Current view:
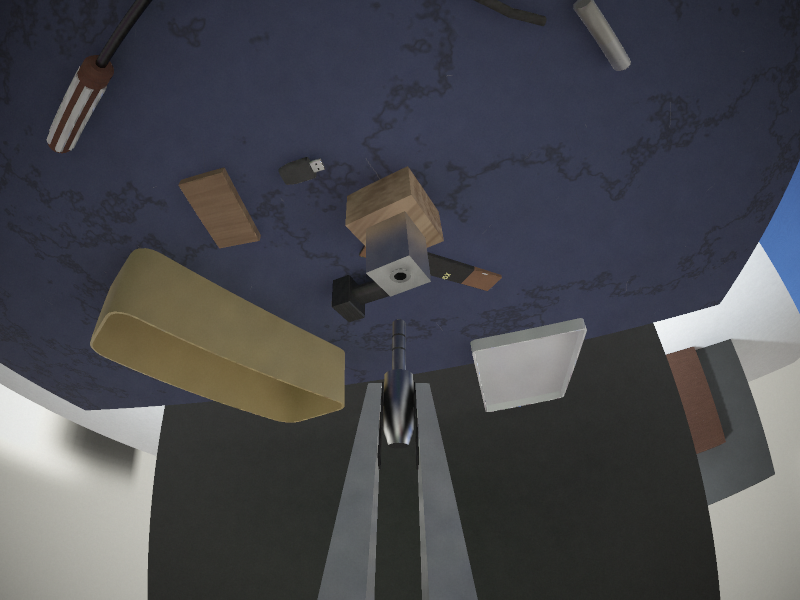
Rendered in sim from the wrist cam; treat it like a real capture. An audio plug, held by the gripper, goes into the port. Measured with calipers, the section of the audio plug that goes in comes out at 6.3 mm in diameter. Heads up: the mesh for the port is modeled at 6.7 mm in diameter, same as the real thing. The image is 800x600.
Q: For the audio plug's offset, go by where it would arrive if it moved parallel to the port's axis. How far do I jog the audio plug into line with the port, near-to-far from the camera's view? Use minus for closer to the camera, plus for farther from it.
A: -1.4 mm
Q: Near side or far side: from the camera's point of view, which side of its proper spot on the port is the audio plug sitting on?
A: Far side
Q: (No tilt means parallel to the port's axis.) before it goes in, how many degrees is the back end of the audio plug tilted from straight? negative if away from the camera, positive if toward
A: +4°
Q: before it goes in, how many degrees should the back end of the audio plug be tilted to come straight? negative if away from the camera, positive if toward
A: -4°
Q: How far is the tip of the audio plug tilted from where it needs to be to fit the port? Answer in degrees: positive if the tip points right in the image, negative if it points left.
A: +3°
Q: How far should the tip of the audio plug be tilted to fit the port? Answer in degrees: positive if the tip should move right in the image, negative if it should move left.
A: -3°
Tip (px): (398, 321)
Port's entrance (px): (400, 276)
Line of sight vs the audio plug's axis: 55°
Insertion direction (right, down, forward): [-0.06, -0.82, 0.57]
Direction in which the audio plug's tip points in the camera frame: [0.00, -0.78, 0.63]
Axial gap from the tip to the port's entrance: 27.1 mm
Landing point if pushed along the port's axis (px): (396, 278)
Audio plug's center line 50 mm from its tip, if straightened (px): (405, 419)
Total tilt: 5°
